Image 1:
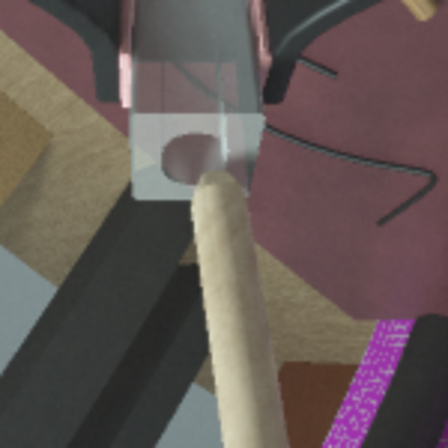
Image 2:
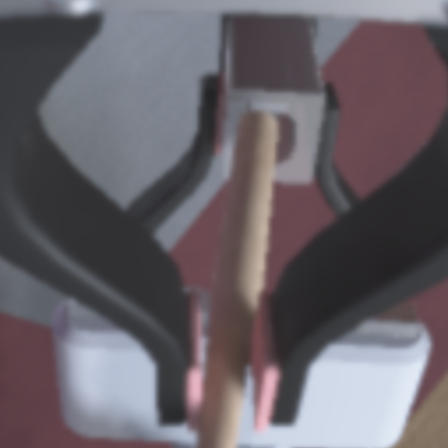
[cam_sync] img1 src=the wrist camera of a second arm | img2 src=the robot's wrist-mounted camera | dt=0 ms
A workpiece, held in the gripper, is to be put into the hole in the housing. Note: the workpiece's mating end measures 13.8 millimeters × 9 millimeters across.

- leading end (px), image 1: [214, 181]
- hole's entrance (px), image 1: [194, 160]
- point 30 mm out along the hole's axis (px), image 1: [200, 322]
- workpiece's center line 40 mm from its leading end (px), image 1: [249, 402]
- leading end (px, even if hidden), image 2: [257, 126]
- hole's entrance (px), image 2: [272, 138]
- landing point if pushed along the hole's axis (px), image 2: [257, 122]
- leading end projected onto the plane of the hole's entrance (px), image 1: [214, 174]
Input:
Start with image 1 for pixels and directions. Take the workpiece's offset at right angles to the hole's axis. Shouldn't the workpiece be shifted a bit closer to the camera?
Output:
Yes
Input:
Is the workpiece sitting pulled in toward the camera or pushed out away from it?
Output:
Pushed out away from the camera, 4.9 mm.
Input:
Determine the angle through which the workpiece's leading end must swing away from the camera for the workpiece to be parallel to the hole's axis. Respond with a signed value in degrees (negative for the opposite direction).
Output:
+4
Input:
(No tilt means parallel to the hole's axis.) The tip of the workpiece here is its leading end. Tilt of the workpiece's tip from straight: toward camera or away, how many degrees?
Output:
Toward, 4°
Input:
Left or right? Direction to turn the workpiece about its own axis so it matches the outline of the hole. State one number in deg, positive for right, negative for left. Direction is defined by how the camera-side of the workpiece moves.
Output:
0
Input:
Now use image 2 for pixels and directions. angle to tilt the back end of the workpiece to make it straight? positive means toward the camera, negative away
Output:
-5°
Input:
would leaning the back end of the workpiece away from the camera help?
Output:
yes
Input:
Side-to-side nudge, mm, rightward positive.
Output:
3.2 mm
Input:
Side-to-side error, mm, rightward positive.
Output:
-3.2 mm
